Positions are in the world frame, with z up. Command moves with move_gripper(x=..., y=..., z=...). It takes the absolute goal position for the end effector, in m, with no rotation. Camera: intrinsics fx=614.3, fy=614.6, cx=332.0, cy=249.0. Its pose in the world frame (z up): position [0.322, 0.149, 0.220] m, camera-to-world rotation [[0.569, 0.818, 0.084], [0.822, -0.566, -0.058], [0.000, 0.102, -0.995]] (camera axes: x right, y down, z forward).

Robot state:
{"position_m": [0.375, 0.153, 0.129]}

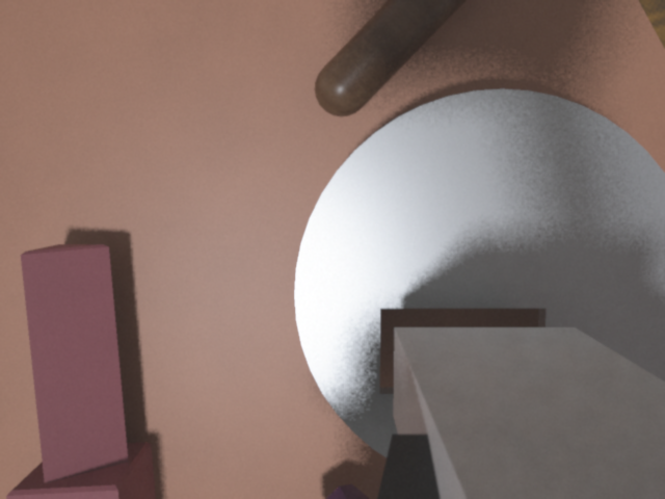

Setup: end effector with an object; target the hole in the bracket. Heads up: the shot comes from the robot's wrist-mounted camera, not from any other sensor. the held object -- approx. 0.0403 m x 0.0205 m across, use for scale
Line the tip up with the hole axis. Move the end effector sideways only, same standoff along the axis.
move_gripper(x=0.375, y=0.152, z=0.129)
